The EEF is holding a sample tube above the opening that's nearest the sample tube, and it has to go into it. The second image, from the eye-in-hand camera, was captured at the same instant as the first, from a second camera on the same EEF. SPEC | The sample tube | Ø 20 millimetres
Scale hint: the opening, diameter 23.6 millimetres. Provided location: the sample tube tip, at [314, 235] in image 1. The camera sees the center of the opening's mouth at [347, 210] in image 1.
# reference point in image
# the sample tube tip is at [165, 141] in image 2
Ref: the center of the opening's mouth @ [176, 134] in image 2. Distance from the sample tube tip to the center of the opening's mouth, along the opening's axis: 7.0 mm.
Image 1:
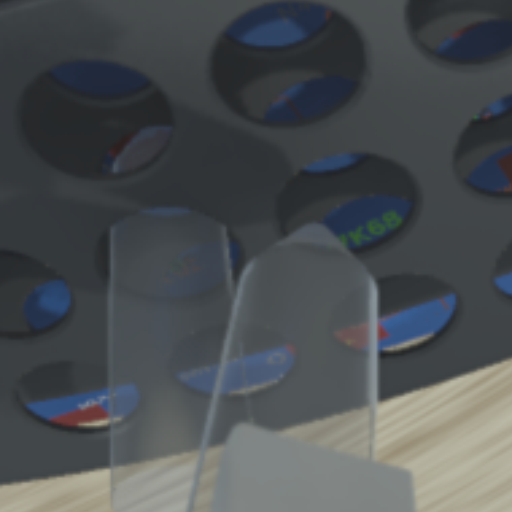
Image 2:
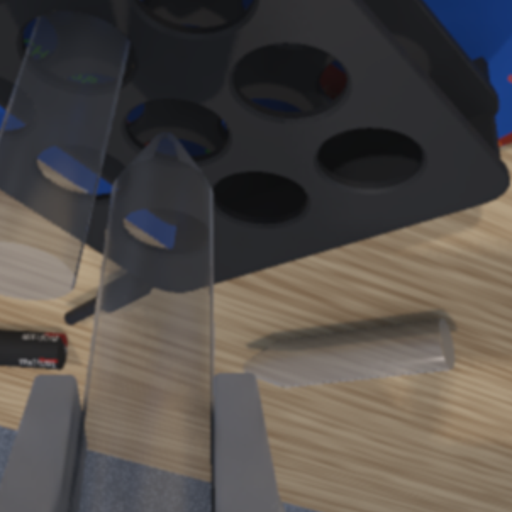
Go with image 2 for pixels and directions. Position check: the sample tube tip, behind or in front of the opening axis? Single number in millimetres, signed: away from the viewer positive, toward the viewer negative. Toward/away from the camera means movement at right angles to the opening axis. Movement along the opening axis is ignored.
-6.2

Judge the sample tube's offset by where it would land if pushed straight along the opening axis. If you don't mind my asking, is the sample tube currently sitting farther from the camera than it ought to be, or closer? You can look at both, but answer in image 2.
closer

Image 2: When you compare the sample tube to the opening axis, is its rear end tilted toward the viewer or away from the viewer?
toward

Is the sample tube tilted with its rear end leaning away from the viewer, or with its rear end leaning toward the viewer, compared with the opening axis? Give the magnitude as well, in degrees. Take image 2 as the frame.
16 deg toward

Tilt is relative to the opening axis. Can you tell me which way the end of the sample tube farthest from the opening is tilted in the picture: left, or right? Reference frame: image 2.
Right

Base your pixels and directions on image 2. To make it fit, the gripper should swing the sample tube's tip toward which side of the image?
Right
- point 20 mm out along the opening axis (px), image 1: [370, 293]
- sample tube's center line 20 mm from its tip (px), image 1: [306, 305]
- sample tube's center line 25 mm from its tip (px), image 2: [160, 221]
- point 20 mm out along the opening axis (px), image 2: [164, 209]
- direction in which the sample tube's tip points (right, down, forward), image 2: [0.00, -0.58, 0.82]
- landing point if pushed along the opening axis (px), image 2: [170, 116]
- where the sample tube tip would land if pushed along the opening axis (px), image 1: [308, 208]
